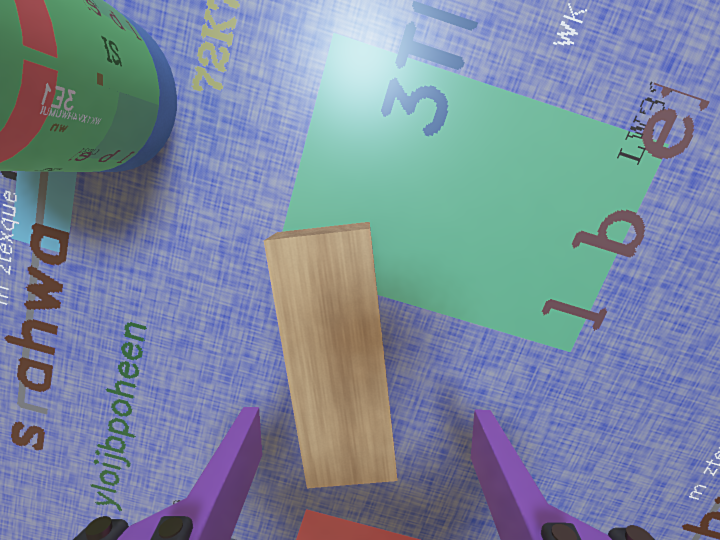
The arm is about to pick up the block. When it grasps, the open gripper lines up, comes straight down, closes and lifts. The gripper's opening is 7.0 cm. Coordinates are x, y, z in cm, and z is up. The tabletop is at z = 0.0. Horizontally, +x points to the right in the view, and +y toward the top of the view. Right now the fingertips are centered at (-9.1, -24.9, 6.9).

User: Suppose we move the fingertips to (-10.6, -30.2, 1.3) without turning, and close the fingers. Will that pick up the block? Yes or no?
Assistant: Yes

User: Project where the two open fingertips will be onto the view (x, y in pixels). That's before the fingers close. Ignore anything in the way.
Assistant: (267, 451) and (406, 453)
